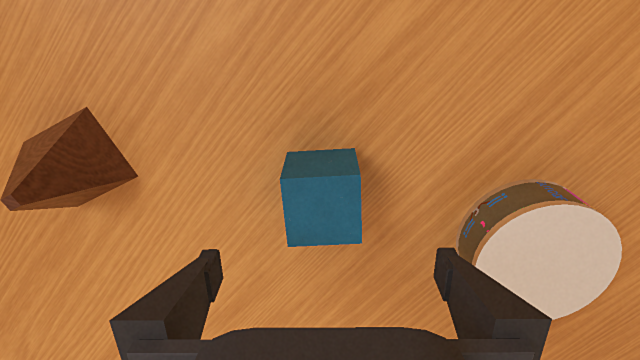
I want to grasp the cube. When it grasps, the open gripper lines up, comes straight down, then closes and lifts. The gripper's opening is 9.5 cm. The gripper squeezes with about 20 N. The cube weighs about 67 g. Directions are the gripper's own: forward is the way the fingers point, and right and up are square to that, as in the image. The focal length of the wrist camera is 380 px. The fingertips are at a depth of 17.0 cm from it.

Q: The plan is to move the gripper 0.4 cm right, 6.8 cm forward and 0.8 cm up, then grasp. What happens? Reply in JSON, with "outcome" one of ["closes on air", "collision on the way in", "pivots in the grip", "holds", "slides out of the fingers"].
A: {"outcome": "holds"}

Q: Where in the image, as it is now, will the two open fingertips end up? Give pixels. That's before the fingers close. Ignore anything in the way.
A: [254, 184] and [412, 183]

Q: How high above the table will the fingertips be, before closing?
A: 1.5 cm
